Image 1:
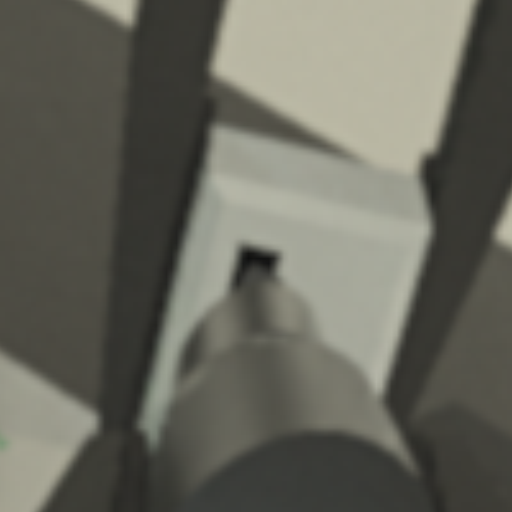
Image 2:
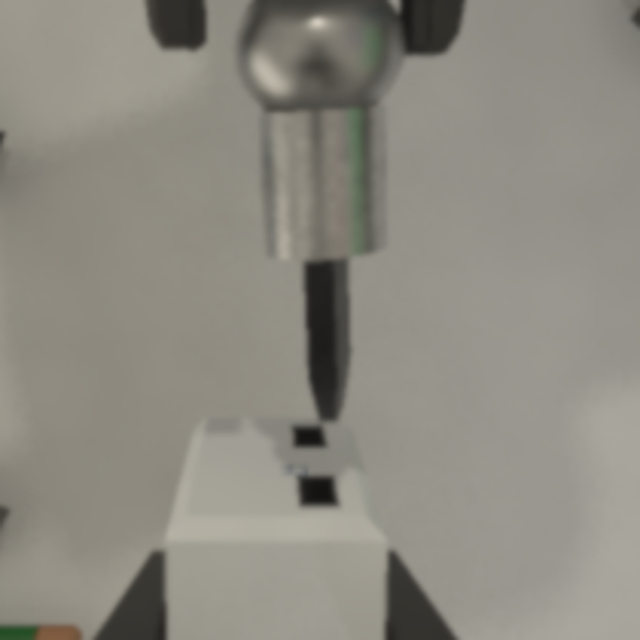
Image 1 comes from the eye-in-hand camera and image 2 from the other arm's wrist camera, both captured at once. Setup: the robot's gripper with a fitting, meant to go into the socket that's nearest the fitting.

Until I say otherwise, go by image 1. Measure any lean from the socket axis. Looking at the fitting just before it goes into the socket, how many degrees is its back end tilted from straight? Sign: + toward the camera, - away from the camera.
+2°

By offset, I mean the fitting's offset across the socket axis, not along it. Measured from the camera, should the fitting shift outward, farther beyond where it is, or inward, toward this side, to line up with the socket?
Outward

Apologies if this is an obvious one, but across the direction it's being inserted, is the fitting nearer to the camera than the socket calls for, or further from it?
nearer

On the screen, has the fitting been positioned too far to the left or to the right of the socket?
It has been positioned too far to the left.

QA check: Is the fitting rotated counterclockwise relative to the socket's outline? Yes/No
No

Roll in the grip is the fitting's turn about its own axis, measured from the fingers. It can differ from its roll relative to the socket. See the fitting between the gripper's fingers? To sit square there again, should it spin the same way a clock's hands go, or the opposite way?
It should spin the opposite way to a clock's hands, by 24°.

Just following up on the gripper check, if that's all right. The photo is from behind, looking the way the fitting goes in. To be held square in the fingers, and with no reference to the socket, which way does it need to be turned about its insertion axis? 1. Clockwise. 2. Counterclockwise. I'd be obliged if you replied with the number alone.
2

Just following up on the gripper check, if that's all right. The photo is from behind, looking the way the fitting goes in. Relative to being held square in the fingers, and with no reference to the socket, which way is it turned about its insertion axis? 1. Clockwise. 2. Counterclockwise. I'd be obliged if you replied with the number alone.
1

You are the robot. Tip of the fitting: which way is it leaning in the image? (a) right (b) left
b

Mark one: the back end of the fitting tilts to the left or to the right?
right

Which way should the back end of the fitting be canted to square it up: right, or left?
It should be canted left.
